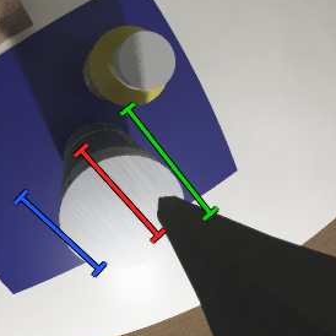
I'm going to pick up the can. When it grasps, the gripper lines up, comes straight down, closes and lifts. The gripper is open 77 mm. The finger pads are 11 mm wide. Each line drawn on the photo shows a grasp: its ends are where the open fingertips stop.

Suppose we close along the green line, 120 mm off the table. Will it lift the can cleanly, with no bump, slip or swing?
No.
